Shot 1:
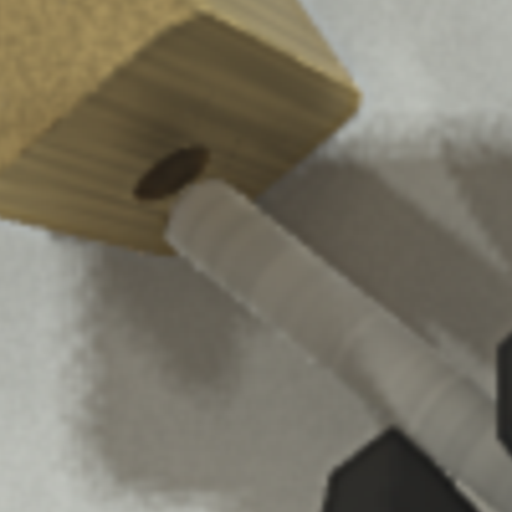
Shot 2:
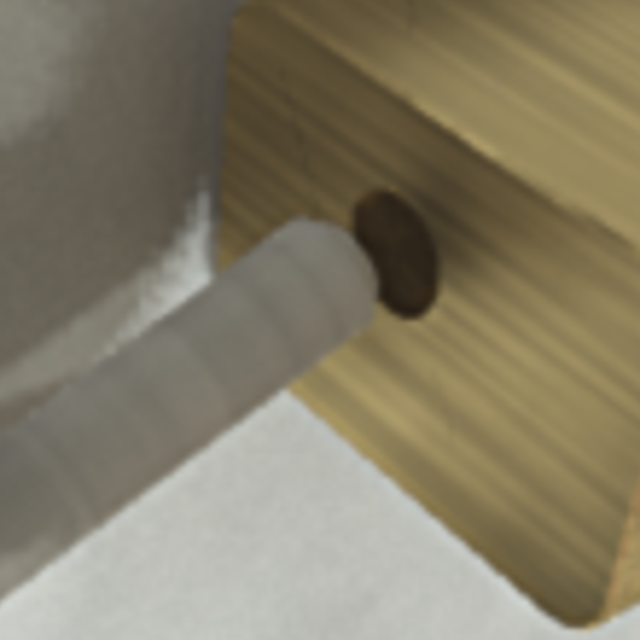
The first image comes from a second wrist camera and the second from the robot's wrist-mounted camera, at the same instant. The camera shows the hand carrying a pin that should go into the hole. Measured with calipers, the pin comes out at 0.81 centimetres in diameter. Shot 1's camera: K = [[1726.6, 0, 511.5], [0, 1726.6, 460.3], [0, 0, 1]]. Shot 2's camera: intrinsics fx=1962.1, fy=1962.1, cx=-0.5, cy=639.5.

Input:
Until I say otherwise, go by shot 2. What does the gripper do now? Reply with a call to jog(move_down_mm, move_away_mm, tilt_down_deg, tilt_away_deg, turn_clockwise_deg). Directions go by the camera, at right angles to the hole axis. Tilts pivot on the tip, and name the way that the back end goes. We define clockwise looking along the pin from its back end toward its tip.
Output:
jog(0.8, 0.1, -13, -11, 0)
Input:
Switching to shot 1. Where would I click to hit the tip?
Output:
(187, 205)
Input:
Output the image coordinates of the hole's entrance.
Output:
(172, 174)
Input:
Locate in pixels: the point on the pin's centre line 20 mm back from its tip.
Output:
(336, 325)
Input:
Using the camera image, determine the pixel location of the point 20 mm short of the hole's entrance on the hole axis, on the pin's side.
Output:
(281, 339)
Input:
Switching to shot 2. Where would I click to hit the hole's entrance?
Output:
(394, 254)
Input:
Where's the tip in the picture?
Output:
(349, 260)
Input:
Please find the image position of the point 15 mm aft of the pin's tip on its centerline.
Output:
(158, 401)
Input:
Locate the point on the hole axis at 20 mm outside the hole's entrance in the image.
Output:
(128, 369)
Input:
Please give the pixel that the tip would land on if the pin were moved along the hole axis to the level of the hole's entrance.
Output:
(390, 242)
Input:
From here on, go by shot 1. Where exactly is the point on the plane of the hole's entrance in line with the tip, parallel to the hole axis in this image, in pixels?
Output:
(170, 179)
